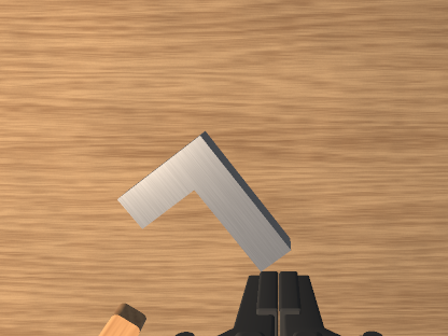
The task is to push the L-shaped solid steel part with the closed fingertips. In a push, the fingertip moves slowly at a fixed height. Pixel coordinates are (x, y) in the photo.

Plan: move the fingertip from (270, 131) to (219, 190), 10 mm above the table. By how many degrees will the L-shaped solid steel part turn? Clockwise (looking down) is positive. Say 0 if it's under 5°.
0
